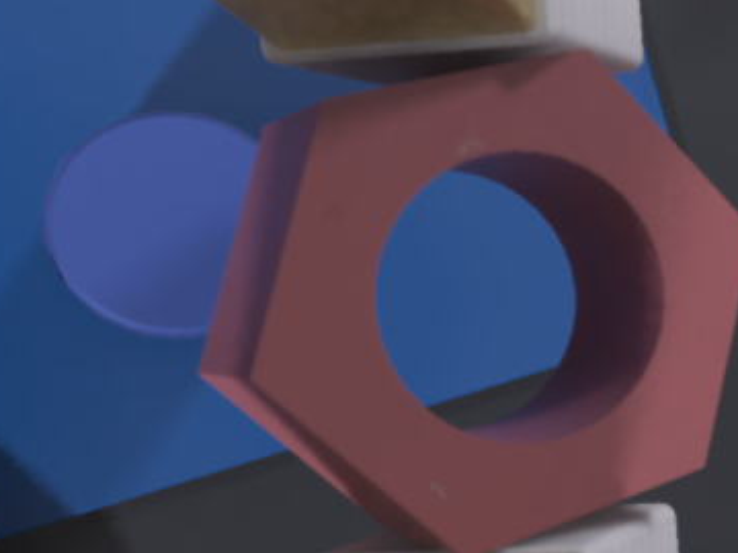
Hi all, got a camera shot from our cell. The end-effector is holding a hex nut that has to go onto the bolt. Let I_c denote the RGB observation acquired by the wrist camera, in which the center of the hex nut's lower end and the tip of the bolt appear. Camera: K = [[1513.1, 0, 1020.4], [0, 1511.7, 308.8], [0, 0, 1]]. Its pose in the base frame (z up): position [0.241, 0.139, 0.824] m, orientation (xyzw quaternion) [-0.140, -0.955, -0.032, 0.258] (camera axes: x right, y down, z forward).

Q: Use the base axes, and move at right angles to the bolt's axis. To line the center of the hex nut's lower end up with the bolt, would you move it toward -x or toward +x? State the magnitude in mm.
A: +x, 18.6 mm
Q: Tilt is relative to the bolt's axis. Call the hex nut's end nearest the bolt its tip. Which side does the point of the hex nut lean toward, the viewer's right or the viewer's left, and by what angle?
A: The viewer's left, 8.3°
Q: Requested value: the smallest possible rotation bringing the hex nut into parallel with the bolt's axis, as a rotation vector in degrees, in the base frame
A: [2, 8, 0]
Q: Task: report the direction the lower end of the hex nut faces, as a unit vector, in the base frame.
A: [0.14, -0.04, -0.99]
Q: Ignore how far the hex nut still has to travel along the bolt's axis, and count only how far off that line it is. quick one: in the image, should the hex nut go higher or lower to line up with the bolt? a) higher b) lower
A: a
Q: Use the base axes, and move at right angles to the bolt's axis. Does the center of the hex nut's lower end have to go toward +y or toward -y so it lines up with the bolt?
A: -y
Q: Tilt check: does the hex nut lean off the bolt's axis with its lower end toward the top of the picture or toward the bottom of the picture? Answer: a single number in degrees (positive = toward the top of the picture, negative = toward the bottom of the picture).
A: 0.0
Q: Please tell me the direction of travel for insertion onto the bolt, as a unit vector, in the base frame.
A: [0.00, 0.00, -1.00]
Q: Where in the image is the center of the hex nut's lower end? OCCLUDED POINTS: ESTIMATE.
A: (449, 301)
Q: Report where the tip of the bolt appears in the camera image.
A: (177, 222)
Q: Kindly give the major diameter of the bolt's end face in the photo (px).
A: 243 px
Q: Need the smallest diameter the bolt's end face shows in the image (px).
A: 210 px
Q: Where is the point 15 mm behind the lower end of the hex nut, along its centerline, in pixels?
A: (505, 298)
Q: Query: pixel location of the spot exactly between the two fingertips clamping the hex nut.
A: (533, 295)
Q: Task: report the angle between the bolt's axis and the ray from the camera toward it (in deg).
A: 3.7 degrees
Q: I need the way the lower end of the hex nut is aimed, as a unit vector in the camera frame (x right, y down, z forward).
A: [-0.62, 0.01, 0.78]
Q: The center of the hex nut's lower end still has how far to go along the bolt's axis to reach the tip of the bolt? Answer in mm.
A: Hard to tell when looking along the axis: roughly 16 to 34 mm. A side view would settle it.
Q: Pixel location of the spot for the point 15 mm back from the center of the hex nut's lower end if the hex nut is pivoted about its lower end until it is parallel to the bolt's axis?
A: (480, 298)
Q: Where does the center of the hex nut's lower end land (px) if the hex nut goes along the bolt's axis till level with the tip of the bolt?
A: (406, 305)
